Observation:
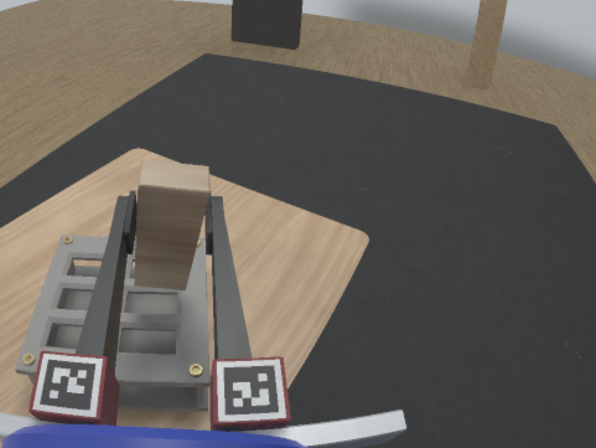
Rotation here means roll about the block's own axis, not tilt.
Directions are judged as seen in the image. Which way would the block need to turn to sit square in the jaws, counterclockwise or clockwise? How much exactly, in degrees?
Counterclockwise, 1 degree
